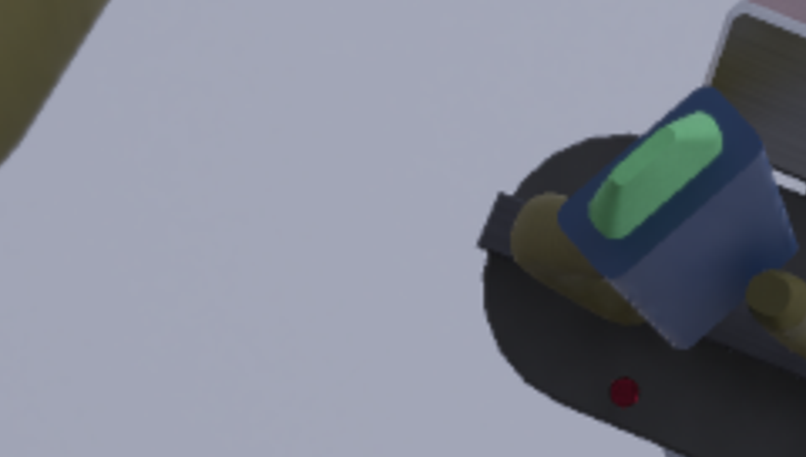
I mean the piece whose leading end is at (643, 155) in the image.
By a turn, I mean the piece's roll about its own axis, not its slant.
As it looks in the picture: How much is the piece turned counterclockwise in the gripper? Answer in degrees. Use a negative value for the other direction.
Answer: -26

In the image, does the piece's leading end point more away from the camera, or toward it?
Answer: toward

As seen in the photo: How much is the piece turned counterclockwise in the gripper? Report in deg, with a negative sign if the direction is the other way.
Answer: -26

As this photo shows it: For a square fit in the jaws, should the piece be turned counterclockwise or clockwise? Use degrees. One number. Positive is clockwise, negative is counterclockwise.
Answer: -26

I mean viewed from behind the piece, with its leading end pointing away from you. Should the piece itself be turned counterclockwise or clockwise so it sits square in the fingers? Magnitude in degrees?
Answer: clockwise, 26°
